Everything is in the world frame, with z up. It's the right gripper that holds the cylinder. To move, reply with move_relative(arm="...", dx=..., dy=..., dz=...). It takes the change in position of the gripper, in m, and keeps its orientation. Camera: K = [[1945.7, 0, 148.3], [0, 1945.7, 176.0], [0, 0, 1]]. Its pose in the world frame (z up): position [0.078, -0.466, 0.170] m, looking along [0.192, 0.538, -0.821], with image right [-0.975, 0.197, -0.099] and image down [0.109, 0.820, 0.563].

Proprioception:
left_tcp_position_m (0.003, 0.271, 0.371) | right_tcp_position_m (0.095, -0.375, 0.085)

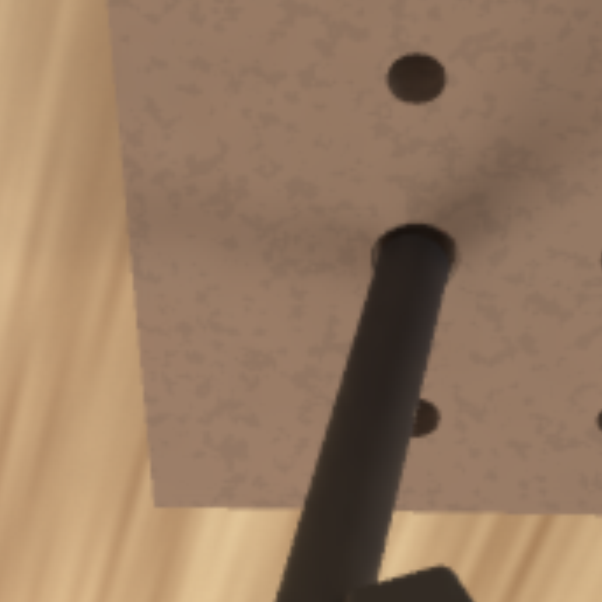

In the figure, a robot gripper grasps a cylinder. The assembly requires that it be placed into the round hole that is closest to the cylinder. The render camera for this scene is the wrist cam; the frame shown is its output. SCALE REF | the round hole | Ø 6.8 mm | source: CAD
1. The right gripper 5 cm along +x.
move_relative(arm="right", dx=0.050, dy=0.000, dz=0.000)

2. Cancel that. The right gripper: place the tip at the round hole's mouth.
move_relative(arm="right", dx=0.000, dy=0.000, dz=-0.001)
